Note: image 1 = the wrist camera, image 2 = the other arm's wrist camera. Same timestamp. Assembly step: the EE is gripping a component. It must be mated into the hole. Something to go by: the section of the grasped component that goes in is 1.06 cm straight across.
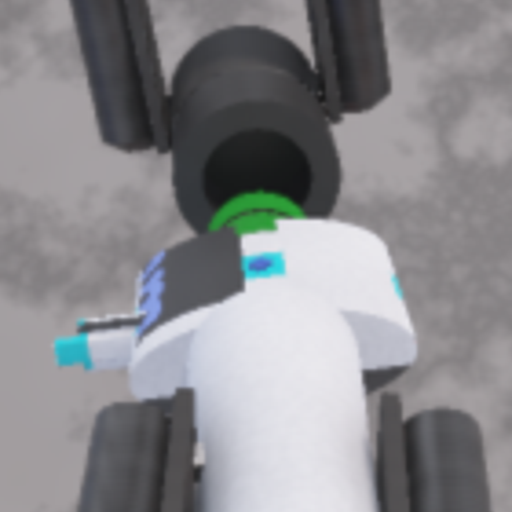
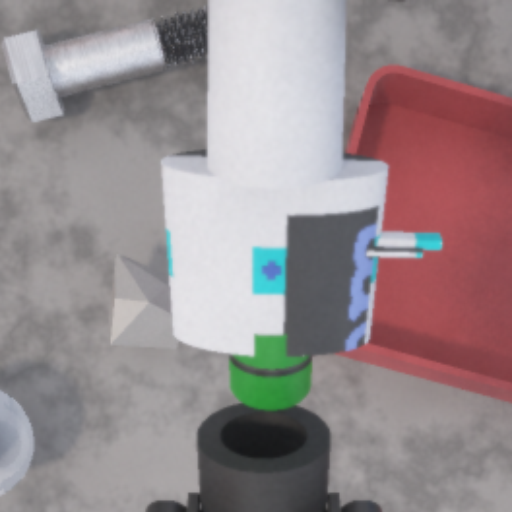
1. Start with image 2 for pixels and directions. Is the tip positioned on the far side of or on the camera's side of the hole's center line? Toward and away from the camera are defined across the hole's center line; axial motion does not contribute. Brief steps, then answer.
Image 2: tip at (270, 387), hole at (263, 434)
Image 1: tip at (259, 240), hole at (257, 180)
Let g be the gap along the axis, d the offset away from image 2's camera, and s the offset to the right in image 2
s ≈ 0.8 mm
In image 2 it looks 6.2 mm out along the axis: 0.84 g + 0.54 d = 6.2
In image 1 it looks 6.1 mm out along the axis: 0.42 g + 0.91 d + 0.01 s = 6.1
Solving: g = 4.4 mm, d = 4.7 mm
Answer: far side
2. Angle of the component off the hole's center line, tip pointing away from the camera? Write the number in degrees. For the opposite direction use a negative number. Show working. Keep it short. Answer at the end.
If it were straight, the component would be seen about 61° from end-on
It's seen about 55° from end-on
Its back end leans 61 - 55 = 6° towards the camera, so its tip points away from the camera
Answer: 6
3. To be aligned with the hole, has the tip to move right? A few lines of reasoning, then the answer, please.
Tip at (270, 387), hole at (263, 434)
Gap along the axis ≈ 4.4 mm
Pushed straight in, it lands at (270, 415)
Its miss has a component of 6.3 px right
Scale that way ≈ 7.63 px/mm
Offset = 6.3 / 7.63 = 0.8 mm
Answer: no
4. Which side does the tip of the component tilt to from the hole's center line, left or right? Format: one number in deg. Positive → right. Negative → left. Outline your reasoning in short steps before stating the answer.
Tip at (270, 387)
30 mm back along its center line: (274, 153)
If it were straight, that would be at (271, 145)
The difference has a component of 3.1 px right
At about 9.29 px/mm, that's 3.1 / 9.29 = 0.3 mm
Its back end leans asin(0.3 / 30) = 1° that way, so its tip points left
Answer: -1
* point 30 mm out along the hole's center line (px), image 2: (263, 198)
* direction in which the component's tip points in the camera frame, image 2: [-0.01, 0.76, 0.65]
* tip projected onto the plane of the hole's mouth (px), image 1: (256, 221)
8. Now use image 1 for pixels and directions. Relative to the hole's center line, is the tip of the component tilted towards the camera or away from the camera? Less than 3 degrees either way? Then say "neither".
away
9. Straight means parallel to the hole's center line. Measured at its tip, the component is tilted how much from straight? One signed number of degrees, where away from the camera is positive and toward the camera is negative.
+6°
